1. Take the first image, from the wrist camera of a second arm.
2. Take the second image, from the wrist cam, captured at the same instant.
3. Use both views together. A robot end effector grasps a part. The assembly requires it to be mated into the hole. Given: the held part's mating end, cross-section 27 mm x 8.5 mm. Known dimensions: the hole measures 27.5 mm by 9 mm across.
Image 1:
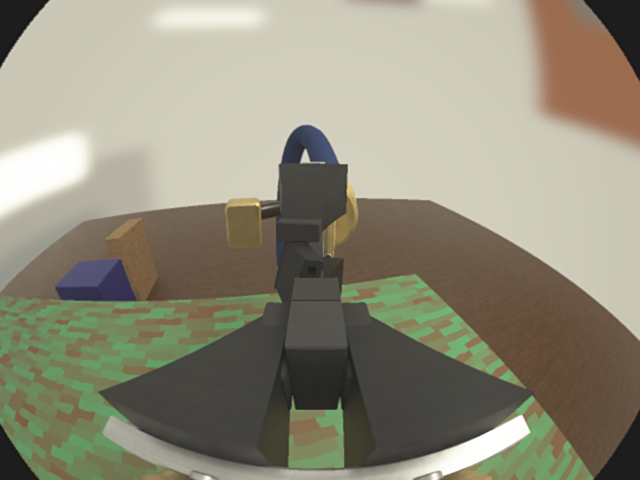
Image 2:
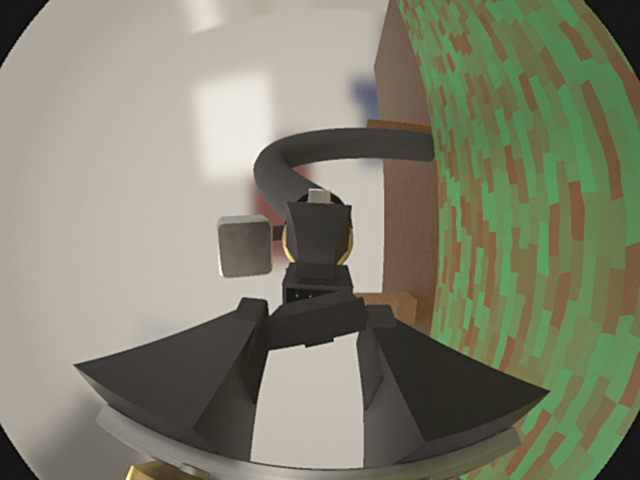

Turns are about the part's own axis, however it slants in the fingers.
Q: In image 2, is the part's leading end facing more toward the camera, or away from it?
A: away

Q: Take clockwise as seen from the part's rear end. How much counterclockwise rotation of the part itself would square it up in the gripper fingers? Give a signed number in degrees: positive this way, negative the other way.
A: -17

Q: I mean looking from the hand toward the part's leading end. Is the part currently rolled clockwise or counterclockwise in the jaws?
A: counterclockwise

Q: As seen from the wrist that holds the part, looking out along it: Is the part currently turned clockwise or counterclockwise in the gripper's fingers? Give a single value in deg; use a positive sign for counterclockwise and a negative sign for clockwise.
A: 17

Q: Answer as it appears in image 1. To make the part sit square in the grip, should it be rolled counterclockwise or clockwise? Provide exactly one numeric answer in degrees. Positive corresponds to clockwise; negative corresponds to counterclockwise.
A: -17
